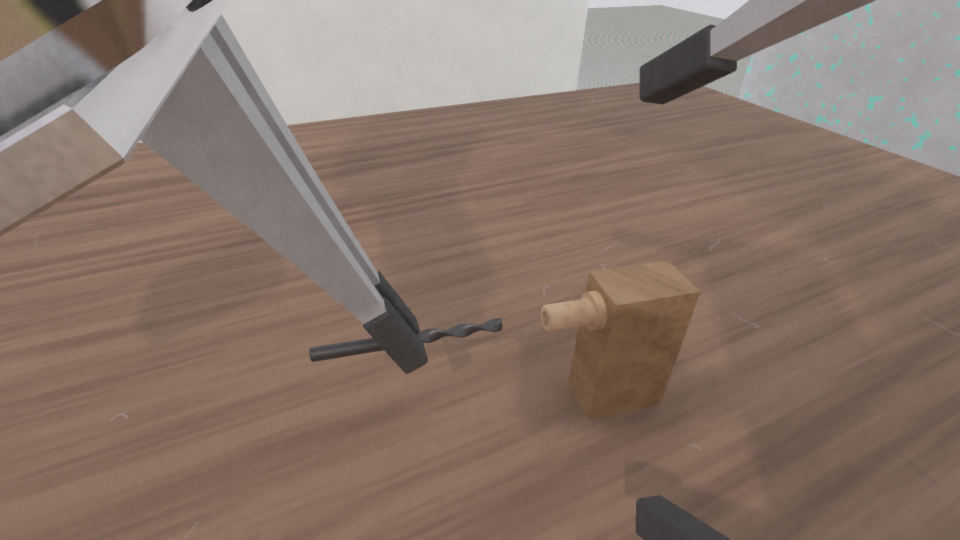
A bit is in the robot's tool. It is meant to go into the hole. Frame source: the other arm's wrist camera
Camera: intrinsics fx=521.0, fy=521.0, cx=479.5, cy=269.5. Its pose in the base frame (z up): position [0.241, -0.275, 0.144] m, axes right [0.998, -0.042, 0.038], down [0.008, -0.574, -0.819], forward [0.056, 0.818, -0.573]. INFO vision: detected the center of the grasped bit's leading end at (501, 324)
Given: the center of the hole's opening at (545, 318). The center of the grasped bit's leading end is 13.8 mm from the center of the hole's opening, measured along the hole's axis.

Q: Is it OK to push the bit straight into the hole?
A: Yes. It's lined up and straight, so push it straight in.

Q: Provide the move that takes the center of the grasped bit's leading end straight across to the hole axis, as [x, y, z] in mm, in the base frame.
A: [0.1, -0.6, 0.0]
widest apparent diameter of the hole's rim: 16 px
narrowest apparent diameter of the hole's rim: 5 px
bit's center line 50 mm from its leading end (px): (328, 351)
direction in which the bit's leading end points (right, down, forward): [0.96, -0.13, 0.25]
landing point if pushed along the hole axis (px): (544, 317)
